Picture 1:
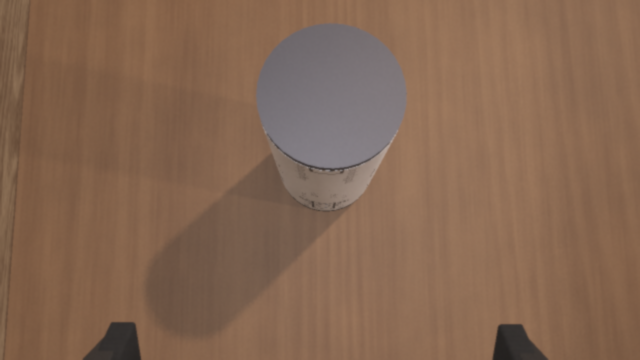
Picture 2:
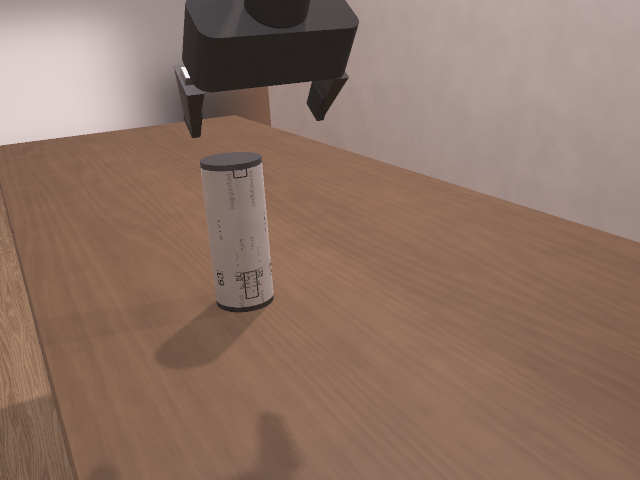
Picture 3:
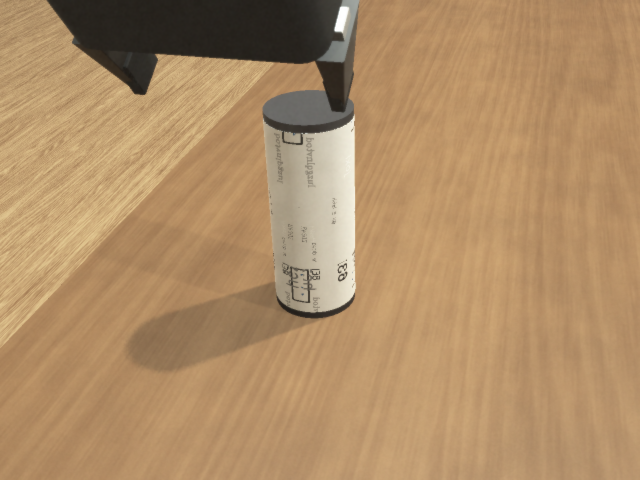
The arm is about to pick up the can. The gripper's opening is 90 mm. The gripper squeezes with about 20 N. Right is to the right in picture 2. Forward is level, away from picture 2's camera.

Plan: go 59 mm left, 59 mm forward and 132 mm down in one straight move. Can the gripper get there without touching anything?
No.
